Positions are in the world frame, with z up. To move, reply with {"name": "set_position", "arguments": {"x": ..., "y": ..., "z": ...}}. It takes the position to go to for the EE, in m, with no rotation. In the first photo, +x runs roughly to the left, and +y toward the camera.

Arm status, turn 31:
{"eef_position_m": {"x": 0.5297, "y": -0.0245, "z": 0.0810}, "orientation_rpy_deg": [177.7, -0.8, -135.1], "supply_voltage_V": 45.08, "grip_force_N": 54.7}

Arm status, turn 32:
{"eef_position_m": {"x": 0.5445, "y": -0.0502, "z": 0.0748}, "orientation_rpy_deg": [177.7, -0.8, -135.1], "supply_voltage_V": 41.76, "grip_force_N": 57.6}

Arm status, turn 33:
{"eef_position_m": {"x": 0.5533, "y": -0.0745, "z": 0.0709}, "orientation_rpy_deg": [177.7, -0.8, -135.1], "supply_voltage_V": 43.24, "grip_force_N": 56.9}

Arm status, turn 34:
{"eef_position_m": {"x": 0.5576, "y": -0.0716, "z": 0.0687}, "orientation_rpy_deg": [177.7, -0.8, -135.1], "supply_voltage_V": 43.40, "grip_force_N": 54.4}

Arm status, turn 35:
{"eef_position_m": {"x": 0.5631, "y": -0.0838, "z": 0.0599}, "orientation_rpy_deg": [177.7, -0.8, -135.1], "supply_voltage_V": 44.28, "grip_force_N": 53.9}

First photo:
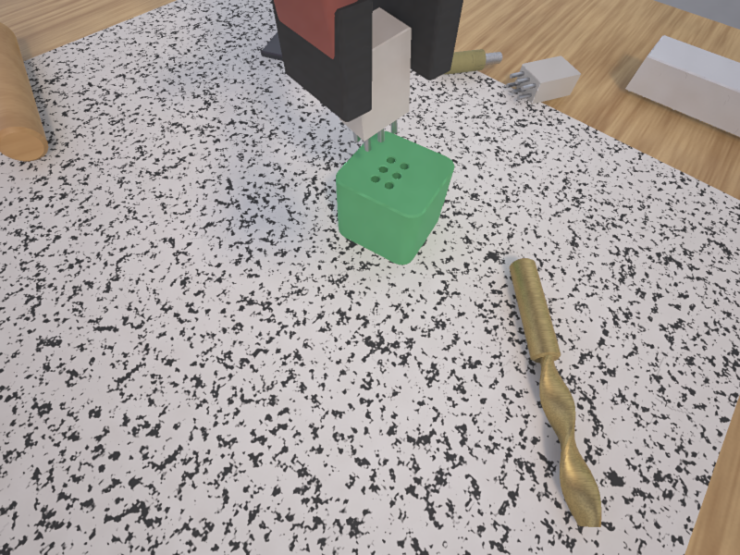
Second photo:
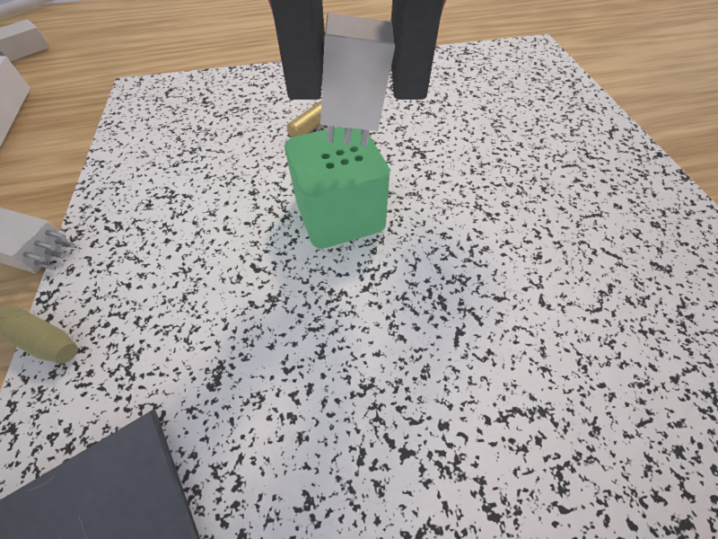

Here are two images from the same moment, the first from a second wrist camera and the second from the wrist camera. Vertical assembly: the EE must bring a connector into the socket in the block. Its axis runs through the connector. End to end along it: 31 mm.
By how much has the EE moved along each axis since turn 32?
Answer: {"x": 0.0186, "y": -0.0336, "z": -0.0149}

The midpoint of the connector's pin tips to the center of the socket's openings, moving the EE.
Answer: {"name": "set_position", "arguments": {"x": 0.5576, "y": -0.0815, "z": 0.0480}}

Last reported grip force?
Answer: 53.9 N

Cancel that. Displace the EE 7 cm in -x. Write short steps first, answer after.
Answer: Now at {"x": 0.5631, "y": -0.0838, "z": 0.0599}
Move by {"x": -0.0700, "y": 0.0000, "z": 0.0000}
x: 0.5631 - 0.0700 = 0.4931
y: -0.0838 + 0.0000 = -0.0838
z: 0.0599 + 0.0000 = 0.0599
Final answer: {"name": "set_position", "arguments": {"x": 0.4931, "y": -0.0838, "z": 0.0599}}
